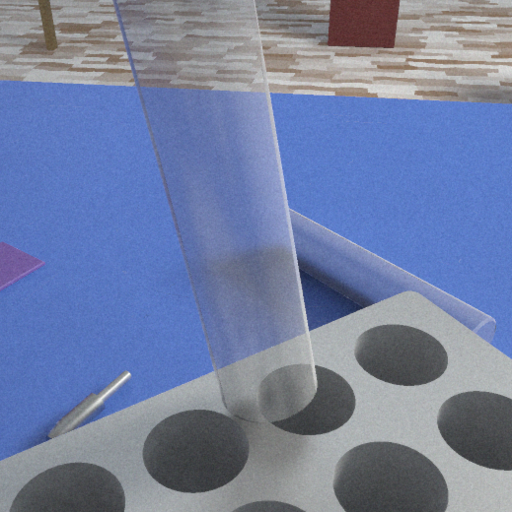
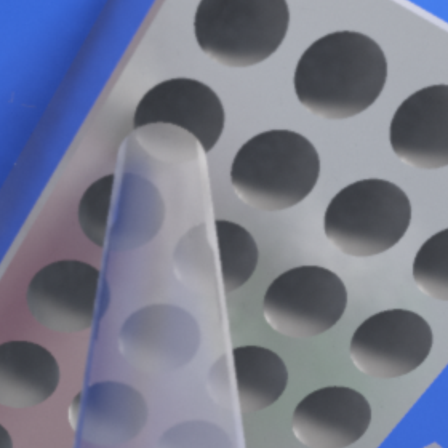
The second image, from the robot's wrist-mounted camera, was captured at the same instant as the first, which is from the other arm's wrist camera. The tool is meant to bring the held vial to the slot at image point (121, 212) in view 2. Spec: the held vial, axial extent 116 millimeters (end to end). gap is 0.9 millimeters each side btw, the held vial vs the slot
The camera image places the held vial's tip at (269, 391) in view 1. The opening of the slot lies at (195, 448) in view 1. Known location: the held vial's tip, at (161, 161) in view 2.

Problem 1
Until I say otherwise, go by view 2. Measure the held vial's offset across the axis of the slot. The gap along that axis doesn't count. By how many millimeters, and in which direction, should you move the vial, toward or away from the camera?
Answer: 15.1 mm away from the camera
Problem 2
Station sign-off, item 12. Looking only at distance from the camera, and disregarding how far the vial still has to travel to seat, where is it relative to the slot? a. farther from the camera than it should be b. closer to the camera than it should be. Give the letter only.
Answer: b
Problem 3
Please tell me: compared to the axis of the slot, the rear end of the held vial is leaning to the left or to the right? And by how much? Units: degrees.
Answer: 10.5° left
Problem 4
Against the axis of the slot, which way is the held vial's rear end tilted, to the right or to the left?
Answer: Left
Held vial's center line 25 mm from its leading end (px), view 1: (251, 306)
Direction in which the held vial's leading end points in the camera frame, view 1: [0.20, 0.81, 0.55]
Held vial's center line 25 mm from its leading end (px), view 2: (160, 210)
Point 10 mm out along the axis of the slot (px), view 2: (126, 231)
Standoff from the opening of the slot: 0.0069 m
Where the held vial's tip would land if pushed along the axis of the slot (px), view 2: (156, 150)
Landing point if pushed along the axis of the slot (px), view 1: (269, 411)
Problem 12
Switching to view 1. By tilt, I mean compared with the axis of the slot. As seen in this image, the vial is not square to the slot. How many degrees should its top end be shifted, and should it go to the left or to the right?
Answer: 9.9 degrees, to the right
